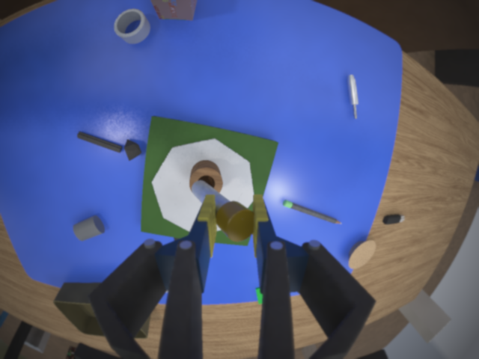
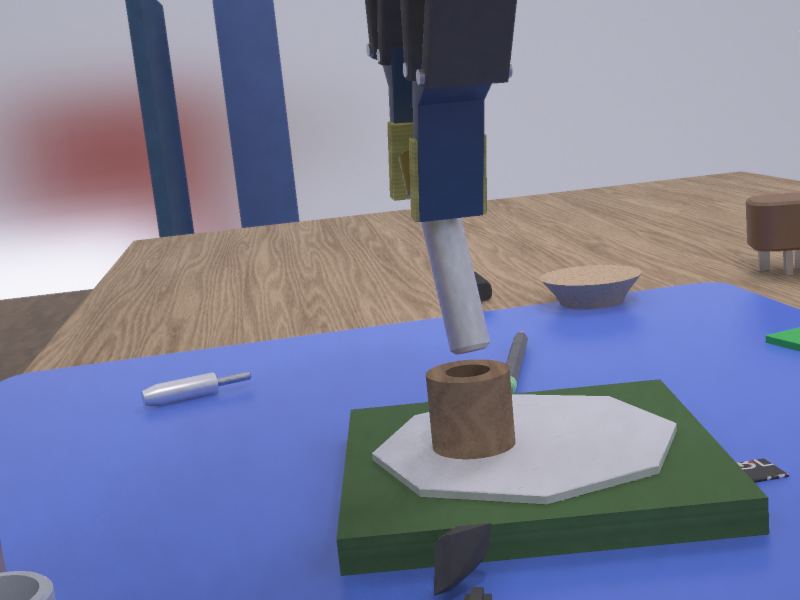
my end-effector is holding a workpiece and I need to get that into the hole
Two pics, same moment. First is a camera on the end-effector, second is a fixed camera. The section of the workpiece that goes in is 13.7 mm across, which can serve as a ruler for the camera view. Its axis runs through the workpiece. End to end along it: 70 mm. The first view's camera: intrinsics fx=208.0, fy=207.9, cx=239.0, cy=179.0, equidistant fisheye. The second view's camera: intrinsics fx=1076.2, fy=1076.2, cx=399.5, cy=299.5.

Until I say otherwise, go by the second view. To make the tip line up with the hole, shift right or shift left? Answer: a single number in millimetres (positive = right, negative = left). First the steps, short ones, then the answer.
Tip at (471, 351), hole at (467, 370)
Gap along the axis ≈ 8.2 mm
Pushed straight in, it lands at (473, 374)
Its miss has a component of 5.4 px right
Scale that way ≈ 2.96 px/mm
Offset = 5.4 / 2.96 = 1.8 mm
So: -1.8
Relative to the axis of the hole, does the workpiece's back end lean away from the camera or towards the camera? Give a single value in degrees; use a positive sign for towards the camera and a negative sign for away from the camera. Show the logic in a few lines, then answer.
If it were straight, the workpiece would be seen about 75° from end-on
It's seen about 93° from end-on
Its back end leans 93 - 75 = 18° away from the camera, so its tip points towards the camera
So: -18
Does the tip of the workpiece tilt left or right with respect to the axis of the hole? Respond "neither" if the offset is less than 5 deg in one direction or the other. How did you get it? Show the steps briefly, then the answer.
Tip at (471, 351)
30 mm back along its center line: (451, 264)
If it were straight, that would be at (463, 263)
The difference has a component of 12.3 px left
At about 3.01 px/mm, that's 12.3 / 3.01 = 4.1 mm
Its back end leans asin(4.1 / 30) = 8° that way, so its tip points right
So: Right
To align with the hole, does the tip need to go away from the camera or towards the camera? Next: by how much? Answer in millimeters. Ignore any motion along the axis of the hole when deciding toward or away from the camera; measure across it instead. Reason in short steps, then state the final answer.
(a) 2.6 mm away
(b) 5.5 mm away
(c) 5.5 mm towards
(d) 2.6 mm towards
The second view: tip at (471, 351), hole at (467, 370)
The first view: tip at (199, 188), hole at (206, 183)
Let g be the gap along the axis, d the offset away from the second view's camera, and s the offset to the right in the second view
s ≈ 1.8 mm
In the second view it looks 6.4 mm out along the axis: 0.96 g + 0.27 d = 6.4
In the first view it looks -5.8 mm across the axis (right is positive): 0.96 d - 0.29 s = -5.8
Solving: g = 8.2 mm, d = -5.5 mm
So: b
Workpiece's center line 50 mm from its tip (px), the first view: (225, 211)
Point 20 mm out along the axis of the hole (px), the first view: (206, 193)
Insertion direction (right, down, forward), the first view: [-0.17, -0.33, 0.93]
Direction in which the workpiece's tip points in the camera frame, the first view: [-0.49, -0.25, 0.84]
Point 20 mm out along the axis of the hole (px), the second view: (462, 313)
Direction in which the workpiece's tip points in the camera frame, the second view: [0.22, 0.97, -0.12]
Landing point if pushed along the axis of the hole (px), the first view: (199, 184)
